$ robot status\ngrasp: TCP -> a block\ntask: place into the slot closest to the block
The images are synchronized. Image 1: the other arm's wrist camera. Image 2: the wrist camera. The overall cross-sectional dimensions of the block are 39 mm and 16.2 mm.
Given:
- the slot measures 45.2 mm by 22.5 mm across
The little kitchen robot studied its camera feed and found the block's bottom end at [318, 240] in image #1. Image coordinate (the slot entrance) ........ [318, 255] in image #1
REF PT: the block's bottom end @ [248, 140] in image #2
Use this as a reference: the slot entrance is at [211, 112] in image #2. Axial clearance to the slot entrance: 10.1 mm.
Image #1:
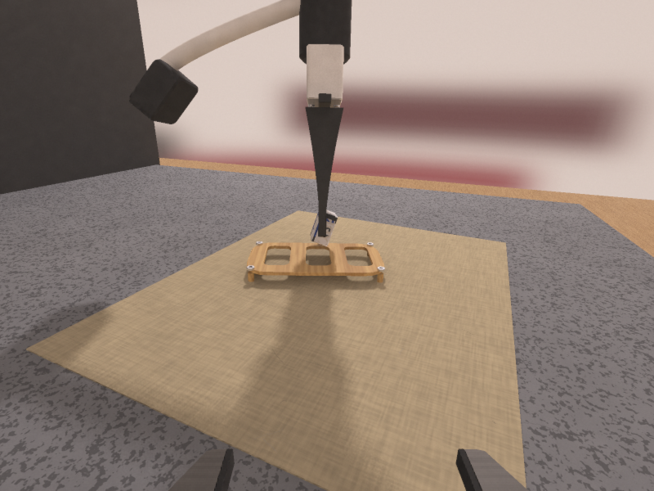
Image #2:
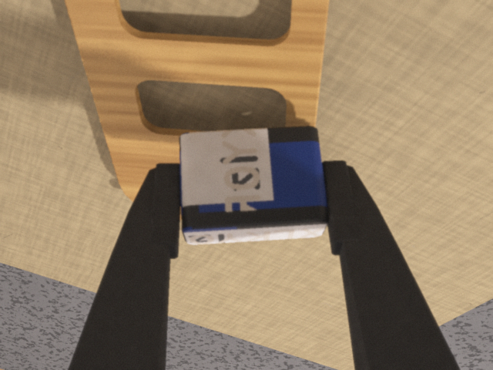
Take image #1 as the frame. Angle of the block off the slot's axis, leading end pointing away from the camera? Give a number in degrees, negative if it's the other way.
-11

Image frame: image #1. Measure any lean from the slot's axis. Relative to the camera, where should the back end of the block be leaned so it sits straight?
Toward the camera

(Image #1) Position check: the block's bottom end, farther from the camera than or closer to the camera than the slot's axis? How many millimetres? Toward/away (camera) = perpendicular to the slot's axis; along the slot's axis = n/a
12.5 mm farther

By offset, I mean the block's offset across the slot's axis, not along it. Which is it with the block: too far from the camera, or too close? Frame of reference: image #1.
Too far from the camera, 12.5 mm.

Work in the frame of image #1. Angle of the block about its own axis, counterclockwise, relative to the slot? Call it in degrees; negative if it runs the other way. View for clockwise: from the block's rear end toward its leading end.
-2

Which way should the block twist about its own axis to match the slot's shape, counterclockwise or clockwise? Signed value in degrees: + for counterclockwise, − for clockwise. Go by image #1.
2
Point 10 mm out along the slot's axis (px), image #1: [318, 245]
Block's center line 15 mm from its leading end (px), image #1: [323, 225]
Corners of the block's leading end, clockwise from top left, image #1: [310, 234], [324, 239], [326, 246], [311, 241]
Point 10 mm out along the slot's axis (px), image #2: [205, 136]
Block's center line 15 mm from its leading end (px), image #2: [251, 189]
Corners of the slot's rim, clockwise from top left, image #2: [131, 78], [287, 89], [284, 144], [143, 133]
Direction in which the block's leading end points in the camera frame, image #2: [-0.07, -0.93, 0.35]
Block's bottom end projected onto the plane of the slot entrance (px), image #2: [252, 116]
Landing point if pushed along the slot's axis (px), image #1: [318, 250]
